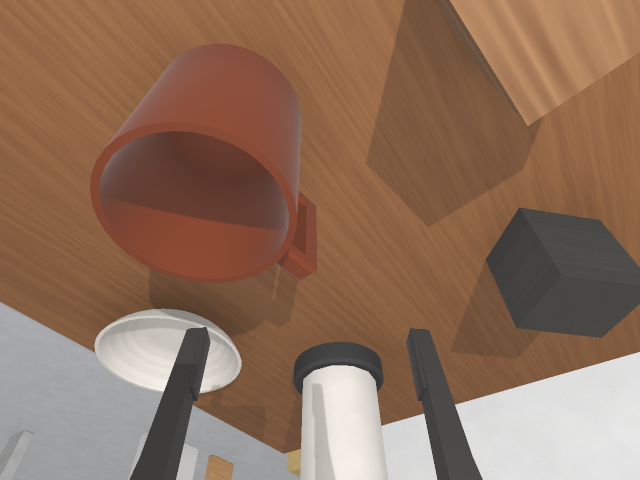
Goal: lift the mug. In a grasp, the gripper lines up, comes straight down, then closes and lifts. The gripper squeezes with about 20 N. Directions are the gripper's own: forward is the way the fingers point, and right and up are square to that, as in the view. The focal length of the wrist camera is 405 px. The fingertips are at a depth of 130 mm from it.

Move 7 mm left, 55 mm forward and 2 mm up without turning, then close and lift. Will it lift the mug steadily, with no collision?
No.

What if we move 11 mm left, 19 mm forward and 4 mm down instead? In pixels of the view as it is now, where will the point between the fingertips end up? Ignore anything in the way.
(278, 295)

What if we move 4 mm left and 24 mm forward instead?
(298, 279)

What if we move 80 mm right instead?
(553, 335)

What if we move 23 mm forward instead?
(309, 281)

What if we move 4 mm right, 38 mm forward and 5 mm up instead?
(320, 245)

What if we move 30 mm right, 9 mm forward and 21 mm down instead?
(388, 348)

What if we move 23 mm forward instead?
(309, 282)

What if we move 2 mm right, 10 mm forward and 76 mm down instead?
(311, 413)
